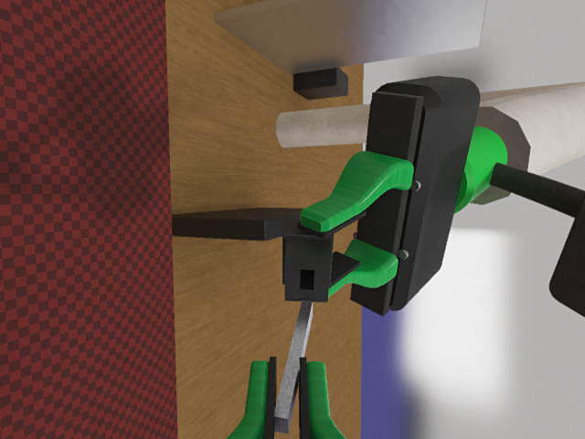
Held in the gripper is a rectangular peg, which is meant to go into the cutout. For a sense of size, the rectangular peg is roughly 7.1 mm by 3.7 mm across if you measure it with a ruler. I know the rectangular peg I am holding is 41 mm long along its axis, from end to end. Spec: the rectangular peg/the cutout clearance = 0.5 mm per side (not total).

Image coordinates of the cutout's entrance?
[307, 279]
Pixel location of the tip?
[307, 308]
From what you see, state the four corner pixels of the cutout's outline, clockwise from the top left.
[300, 269], [314, 269], [313, 289], [299, 289]
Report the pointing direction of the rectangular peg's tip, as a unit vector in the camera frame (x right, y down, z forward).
[0.20, -0.53, 0.82]
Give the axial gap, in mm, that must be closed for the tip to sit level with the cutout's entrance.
1 mm
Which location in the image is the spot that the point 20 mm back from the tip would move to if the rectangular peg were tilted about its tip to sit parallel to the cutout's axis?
[307, 352]
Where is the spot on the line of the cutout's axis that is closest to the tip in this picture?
[307, 281]
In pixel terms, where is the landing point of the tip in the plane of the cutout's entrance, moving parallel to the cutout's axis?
[307, 306]
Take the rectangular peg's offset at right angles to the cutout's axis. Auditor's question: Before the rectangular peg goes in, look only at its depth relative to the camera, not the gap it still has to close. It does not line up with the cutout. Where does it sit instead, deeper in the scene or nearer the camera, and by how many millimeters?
Deeper in the scene, 11 mm
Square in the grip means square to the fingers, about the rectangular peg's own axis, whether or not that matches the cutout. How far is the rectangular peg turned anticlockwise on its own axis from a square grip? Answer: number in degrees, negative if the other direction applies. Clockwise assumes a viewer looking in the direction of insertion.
2
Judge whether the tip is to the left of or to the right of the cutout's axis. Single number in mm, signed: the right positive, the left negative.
0
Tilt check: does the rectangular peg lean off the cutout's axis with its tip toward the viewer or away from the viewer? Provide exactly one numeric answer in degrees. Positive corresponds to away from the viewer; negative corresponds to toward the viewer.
-6
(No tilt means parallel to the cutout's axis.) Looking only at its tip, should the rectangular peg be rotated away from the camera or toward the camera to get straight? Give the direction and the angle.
Away from the camera, 6°
